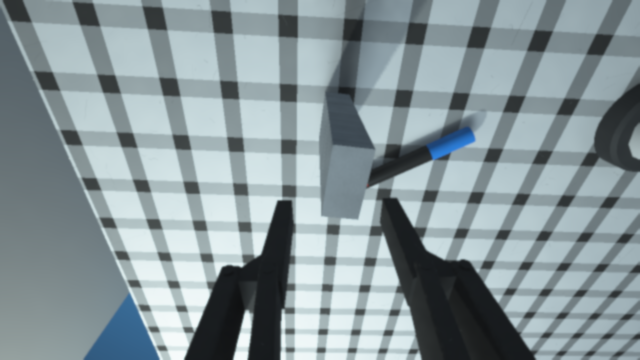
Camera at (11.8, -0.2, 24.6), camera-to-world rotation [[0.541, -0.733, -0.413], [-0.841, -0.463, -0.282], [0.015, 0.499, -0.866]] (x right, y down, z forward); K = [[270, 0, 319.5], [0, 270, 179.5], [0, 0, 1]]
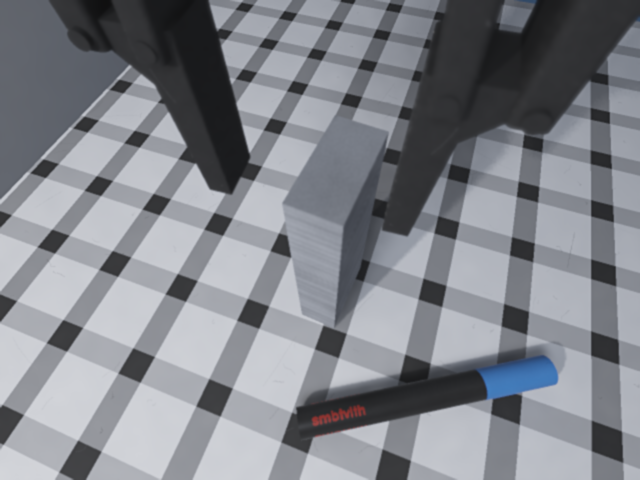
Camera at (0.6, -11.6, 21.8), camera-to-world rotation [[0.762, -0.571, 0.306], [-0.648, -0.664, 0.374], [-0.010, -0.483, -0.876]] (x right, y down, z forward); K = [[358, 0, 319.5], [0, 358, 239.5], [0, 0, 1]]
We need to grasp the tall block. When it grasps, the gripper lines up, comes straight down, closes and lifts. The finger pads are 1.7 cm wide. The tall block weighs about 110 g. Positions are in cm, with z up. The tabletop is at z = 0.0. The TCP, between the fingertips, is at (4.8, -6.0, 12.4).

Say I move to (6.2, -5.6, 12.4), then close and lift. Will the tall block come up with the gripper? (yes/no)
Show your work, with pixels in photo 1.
Open fingertips: (299, 190) and (391, 188)
Their height above the table: 12.4 cm
Way in: clear.
Between the pads: nothing. They close 0.2 cm short of it.
Answer: no

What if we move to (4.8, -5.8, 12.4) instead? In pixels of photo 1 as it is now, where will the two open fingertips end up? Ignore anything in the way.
(290, 211) and (378, 209)

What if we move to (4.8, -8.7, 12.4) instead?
(332, 231) and (416, 230)

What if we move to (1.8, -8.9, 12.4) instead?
(308, 264) and (385, 263)

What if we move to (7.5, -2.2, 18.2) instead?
(211, 212) and (379, 208)
